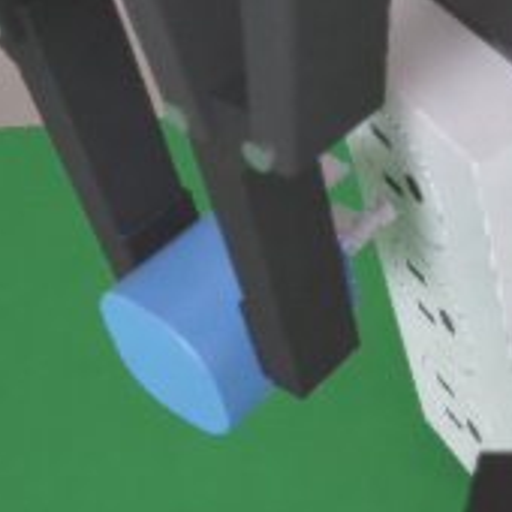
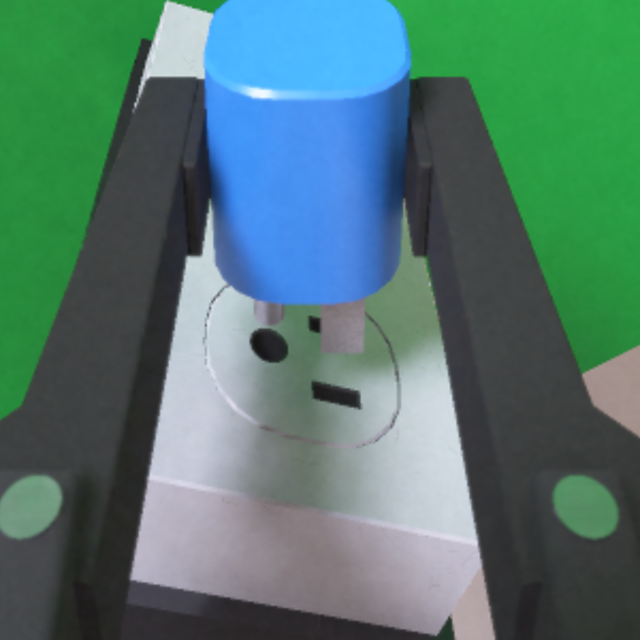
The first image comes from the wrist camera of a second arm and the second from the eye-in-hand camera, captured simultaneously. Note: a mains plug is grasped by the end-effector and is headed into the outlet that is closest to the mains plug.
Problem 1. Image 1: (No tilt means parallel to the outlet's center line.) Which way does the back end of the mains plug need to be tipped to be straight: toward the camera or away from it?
The back end needs to be tipped away from the camera.

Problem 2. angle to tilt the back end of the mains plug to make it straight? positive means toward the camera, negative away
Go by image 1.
-16°

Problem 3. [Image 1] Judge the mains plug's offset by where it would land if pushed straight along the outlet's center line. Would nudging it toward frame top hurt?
No

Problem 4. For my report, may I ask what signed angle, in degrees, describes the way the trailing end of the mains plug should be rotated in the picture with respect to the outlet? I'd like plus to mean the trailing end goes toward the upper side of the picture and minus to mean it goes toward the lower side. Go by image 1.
+12°

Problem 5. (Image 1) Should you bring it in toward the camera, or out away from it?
Out away from it

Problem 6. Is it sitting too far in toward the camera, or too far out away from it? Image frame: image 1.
Too far in toward the camera
